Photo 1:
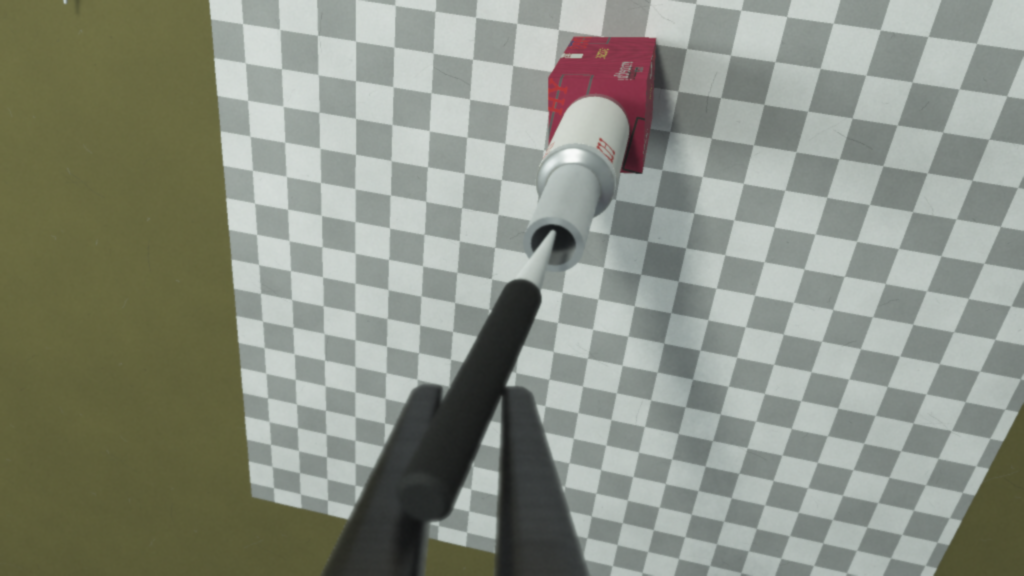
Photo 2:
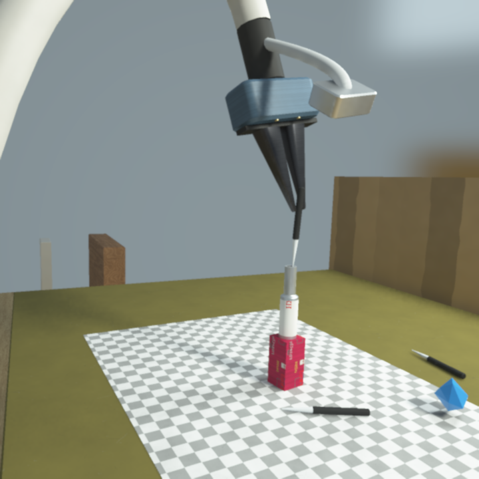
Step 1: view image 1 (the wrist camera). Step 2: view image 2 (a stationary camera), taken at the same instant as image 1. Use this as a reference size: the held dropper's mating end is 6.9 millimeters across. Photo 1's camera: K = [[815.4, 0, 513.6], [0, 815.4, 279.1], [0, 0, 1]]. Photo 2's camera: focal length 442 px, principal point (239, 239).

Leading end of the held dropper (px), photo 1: (553, 233)
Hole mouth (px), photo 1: (553, 244)
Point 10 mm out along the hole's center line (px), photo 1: (546, 263)
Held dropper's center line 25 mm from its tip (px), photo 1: (532, 274)
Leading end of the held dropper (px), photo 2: (292, 266)
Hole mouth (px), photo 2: (290, 266)
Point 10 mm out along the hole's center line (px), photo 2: (291, 258)
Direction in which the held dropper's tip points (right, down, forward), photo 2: [-0.09, 0.98, 0.17]
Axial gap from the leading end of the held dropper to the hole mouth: 0 mm
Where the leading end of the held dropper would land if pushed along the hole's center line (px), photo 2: (292, 266)
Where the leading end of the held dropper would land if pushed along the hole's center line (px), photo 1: (553, 232)
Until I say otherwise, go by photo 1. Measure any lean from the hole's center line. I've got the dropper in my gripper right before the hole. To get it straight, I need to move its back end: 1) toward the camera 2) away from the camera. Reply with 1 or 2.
2
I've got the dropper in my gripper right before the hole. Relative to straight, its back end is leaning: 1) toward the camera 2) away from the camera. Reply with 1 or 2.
1
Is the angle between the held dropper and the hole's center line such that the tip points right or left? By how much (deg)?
2° right
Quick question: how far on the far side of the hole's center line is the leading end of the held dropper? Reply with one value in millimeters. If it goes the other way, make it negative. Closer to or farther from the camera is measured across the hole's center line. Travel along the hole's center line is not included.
-3
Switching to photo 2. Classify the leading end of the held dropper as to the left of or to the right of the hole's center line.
Right
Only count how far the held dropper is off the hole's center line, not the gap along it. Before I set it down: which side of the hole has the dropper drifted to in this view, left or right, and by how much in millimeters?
Right, 2 millimeters
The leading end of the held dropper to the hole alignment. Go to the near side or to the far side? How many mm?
2 mm to the far side
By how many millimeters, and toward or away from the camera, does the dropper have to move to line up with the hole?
2 mm away from the camera.
